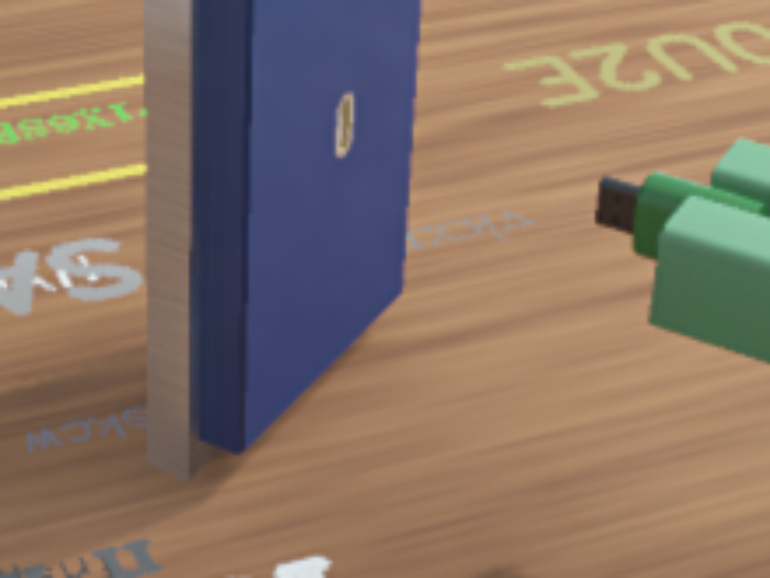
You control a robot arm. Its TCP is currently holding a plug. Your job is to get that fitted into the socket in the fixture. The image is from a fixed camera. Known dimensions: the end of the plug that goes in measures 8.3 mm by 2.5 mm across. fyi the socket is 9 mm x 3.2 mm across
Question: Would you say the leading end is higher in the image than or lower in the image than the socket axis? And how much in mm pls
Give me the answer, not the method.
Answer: Higher, 0.6 mm
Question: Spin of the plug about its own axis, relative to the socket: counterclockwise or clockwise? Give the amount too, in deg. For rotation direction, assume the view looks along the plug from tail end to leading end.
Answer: Can't tell exactly from this view: probably between 26 degrees clockwise and 4 degrees counterclockwise. I'd look again from closer, or from another side.
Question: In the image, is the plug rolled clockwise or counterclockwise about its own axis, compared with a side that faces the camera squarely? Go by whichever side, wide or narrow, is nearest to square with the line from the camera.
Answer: Counterclockwise
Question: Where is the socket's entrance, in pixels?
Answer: (344, 125)
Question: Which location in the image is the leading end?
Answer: (599, 199)
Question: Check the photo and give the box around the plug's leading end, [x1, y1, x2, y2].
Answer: [594, 174, 604, 223]
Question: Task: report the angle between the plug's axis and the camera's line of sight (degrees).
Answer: 73 degrees
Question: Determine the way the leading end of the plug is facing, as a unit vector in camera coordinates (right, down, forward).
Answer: [-0.87, -0.28, 0.42]
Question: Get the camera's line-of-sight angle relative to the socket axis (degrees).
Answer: 66 degrees
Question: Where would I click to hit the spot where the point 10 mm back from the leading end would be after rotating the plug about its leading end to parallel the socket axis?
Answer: (661, 218)
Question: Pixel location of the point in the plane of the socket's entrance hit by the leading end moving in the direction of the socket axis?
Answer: (347, 122)
